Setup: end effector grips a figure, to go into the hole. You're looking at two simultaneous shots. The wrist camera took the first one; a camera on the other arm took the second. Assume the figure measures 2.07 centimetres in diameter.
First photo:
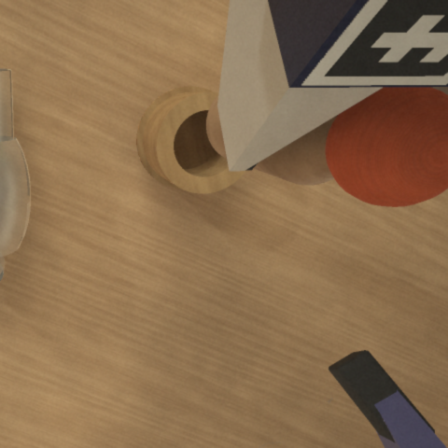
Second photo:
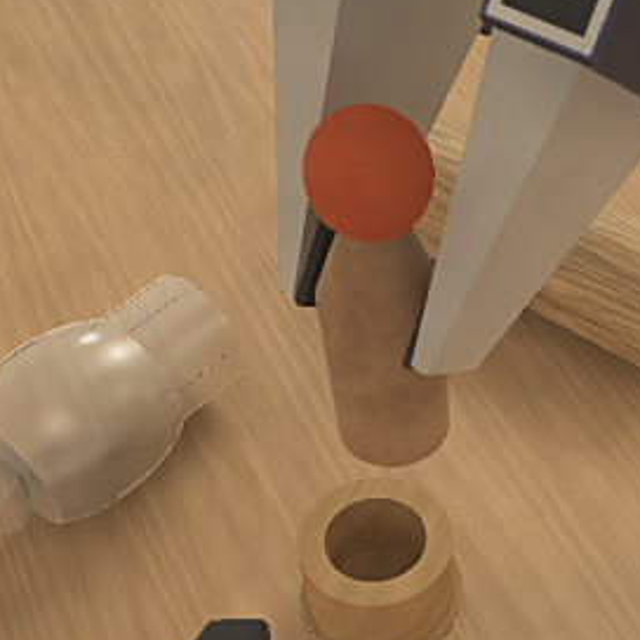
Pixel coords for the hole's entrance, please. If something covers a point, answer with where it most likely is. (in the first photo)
(206, 144)

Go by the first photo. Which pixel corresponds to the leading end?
(245, 121)

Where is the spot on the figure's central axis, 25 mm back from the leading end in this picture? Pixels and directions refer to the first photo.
(295, 129)

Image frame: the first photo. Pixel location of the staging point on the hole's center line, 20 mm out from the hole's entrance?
(231, 150)

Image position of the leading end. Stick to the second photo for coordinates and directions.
(394, 424)

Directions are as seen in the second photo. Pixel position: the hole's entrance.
(375, 538)

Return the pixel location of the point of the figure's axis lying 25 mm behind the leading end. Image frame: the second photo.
(384, 326)

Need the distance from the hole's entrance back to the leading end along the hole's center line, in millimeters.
27.6

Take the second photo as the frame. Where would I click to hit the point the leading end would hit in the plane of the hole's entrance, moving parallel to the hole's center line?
(401, 512)

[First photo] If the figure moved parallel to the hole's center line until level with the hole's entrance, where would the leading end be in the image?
(208, 116)

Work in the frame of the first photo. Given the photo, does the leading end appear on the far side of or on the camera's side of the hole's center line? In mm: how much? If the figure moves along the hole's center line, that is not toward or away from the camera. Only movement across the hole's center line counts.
1.6 mm to the camera's side

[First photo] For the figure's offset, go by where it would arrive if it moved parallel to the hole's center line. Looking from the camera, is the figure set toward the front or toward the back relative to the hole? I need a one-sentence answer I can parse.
It is set toward the front.

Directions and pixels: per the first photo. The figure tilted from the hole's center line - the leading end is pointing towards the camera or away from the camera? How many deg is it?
1° towards

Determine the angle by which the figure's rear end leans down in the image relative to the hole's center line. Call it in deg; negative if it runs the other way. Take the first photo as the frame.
1

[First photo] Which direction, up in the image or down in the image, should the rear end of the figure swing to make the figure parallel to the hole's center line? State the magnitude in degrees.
1° up

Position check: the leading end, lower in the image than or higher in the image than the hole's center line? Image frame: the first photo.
higher

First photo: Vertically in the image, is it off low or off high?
High

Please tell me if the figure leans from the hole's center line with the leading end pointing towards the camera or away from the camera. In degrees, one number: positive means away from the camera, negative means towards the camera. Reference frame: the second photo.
1
